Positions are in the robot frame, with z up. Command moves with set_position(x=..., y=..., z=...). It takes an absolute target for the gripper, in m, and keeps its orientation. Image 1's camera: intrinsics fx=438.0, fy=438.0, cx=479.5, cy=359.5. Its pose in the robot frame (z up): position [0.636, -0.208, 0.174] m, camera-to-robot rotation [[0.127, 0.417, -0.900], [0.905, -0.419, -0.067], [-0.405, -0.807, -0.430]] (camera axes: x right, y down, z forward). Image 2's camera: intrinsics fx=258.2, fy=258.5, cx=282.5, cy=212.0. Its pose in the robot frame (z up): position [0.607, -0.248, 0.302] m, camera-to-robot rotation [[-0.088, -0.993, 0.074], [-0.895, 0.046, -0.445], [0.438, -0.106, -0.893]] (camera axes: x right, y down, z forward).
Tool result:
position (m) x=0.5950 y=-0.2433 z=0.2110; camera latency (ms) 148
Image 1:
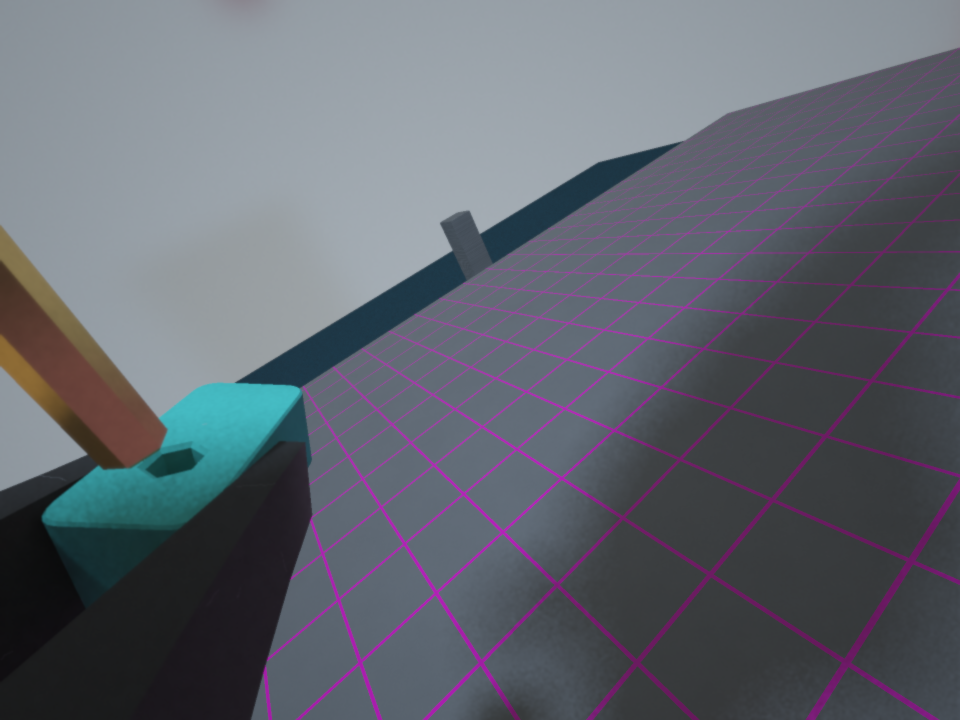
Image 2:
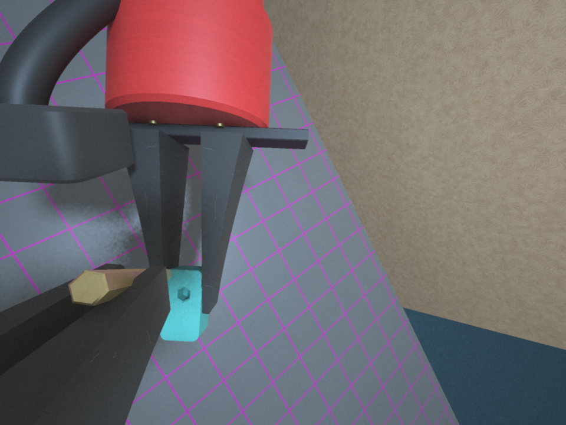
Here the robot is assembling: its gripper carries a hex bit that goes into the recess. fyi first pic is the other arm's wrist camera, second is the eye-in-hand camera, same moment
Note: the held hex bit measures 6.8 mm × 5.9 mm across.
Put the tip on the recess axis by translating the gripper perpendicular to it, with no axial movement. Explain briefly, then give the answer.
Now at x=0.5950 y=-0.2433 z=0.2110
Move by x=-0.0123 y=-0.0038 z=0.0019
x: 0.5950 - 0.0123 = 0.5827
y: -0.2433 - 0.0038 = -0.2471
z: 0.2110 + 0.0019 = 0.2129
Final answer: set_position(x=0.5827, y=-0.2471, z=0.2129)
